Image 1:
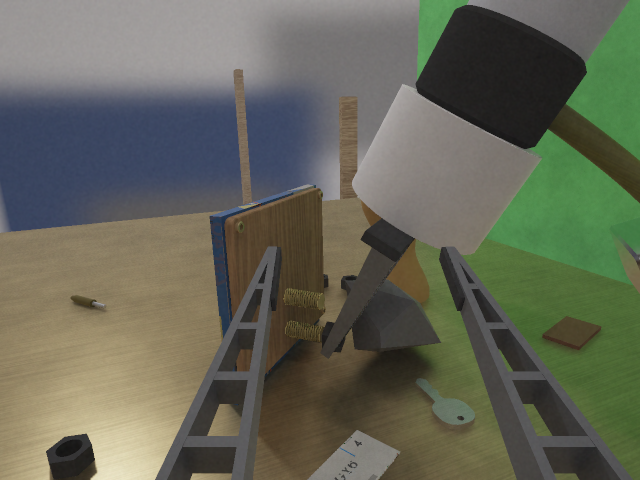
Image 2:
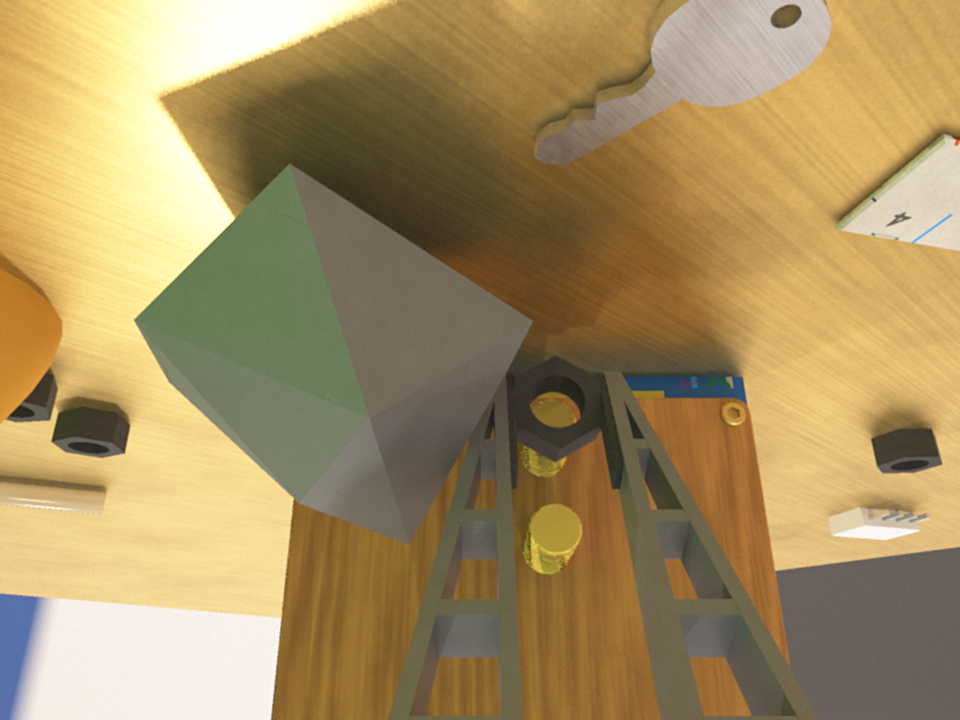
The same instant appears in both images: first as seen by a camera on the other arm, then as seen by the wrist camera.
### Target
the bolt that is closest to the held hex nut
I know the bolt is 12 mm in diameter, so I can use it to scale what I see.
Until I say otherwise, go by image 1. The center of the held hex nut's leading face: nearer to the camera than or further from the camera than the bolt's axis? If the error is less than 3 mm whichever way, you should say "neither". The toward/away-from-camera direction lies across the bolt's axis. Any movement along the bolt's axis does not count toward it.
neither
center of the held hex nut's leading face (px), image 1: [327, 335]
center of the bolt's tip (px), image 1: [322, 334]
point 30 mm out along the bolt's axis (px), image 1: [363, 342]
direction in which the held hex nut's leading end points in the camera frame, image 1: [-0.91, -0.09, 0.40]
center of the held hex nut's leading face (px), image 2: [553, 417]
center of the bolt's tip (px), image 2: [551, 422]
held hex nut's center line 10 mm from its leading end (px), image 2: [557, 401]
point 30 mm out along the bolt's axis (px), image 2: [564, 370]
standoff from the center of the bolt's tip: 3.5 mm
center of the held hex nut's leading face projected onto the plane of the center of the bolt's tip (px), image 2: [552, 422]
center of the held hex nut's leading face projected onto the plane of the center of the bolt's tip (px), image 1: [322, 334]
